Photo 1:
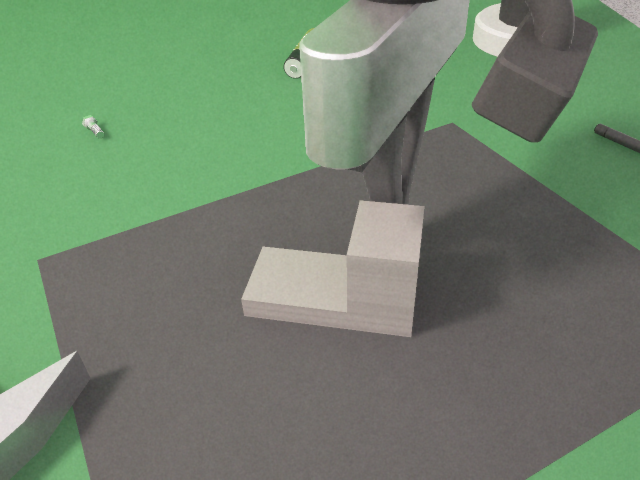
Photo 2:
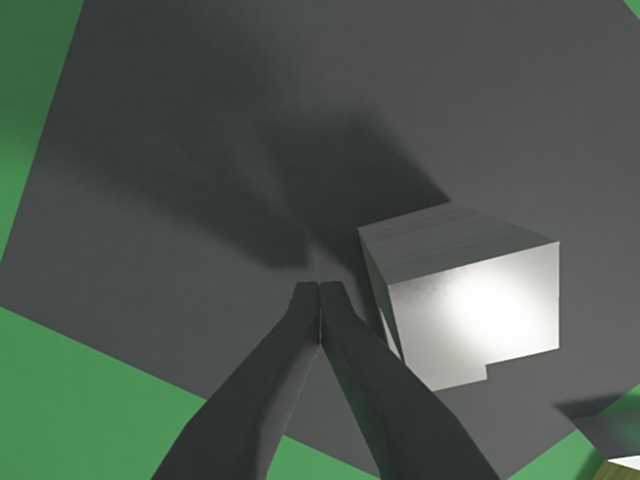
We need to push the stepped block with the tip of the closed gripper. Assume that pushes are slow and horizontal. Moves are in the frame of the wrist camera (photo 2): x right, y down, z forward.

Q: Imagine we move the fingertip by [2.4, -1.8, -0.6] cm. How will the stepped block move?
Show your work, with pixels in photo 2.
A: The push goes from [319, 297] to [386, 251].
In photo 2, it goes mostly right.
The center of mass is at [433, 296].
The push's line passes above the center of mass.
Pushing right, above the center of mass, turns it clockwise.
Answer: It slides, and turns clockwise by about 30° (seen from above).
